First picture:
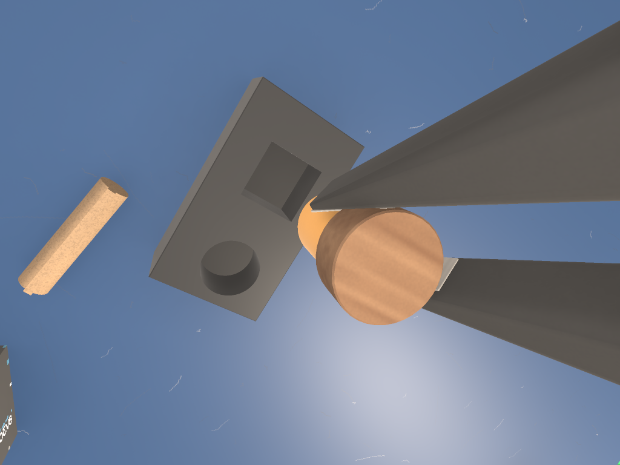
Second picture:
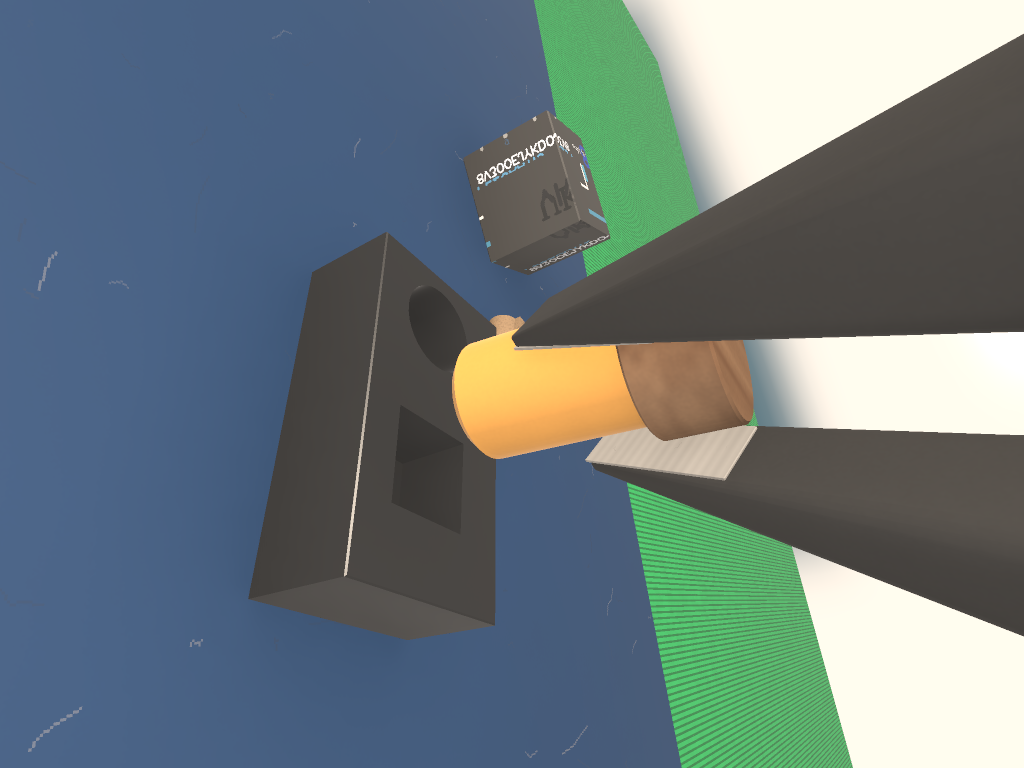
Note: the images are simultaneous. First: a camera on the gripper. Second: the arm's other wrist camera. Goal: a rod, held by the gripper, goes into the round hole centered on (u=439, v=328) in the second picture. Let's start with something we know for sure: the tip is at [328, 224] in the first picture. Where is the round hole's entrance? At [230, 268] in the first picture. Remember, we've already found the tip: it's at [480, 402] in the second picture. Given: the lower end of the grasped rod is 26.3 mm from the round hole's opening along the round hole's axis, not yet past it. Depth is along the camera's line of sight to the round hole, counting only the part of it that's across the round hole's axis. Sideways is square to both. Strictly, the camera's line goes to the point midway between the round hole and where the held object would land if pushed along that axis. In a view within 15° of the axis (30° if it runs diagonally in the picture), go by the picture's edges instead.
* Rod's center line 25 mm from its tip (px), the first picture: [352, 242]
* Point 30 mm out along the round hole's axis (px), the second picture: [531, 288]
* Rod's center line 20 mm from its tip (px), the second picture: [566, 379]
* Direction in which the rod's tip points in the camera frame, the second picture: [-0.86, 0.23, 0.46]
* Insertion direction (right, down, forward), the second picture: [-0.83, 0.30, 0.46]
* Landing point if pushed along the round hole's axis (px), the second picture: [386, 436]
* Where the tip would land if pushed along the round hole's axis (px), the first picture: [309, 206]

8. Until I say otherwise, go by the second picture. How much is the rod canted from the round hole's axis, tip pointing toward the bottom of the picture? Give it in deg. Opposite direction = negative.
-4

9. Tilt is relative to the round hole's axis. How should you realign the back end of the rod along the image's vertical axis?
Tilt it up

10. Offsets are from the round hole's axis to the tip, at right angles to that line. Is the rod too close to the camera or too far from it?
Too close

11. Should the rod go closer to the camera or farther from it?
Farther

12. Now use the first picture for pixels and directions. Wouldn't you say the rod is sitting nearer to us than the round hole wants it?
Yes

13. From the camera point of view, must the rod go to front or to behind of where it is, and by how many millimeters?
To behind, 7.7 mm
